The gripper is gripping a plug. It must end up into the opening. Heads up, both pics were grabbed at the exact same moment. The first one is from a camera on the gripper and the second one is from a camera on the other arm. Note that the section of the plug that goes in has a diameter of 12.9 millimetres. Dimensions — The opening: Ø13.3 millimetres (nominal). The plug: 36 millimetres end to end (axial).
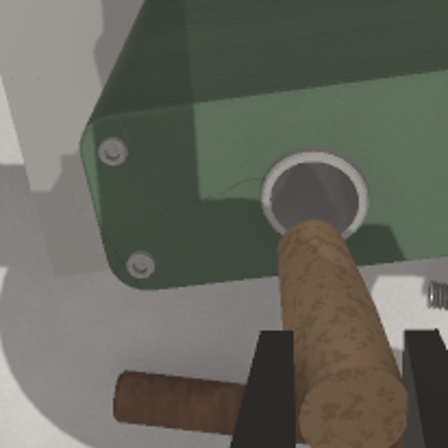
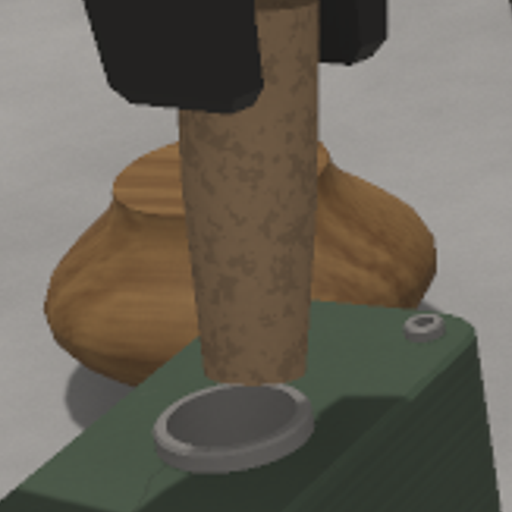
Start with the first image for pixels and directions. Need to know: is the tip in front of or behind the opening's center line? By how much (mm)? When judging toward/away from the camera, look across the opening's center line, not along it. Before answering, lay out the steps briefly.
The first image: tip at (310,250), opening at (314,201)
The second image: tip at (254,371), opening at (231,415)
Let g be the gap along the axis, d the offset away from the first image's camera, and s the offset to the right in the first image
s ≈ 0.3 mm
In the first image it looks 6.9 mm out along the axis: 0.52 g + 0.86 d = 6.9
In the second image it looks 3.8 mm out along the axis: 0.9 g - 0.34 d + 0.26 s = 3.8
Solving: g = 5.8 mm, d = 4.5 mm
Answer: Behind, 4.5 mm

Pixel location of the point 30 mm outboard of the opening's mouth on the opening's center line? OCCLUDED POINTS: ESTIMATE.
(299,325)

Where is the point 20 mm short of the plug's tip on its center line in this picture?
(333,334)

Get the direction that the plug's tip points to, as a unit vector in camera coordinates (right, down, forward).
[-0.14, -0.30, 0.94]

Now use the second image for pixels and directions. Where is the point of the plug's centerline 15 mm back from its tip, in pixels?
(250,219)

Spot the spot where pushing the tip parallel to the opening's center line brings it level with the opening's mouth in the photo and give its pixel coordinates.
(264,424)

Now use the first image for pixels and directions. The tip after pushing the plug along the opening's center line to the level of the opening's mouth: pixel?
(313,228)

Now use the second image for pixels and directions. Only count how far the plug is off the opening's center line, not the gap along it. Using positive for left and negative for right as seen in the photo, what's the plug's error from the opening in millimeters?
-3.1 mm

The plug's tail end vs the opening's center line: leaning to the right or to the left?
Right

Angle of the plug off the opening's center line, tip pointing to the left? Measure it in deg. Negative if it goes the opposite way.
+9

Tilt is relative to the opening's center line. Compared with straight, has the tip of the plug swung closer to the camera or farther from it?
closer
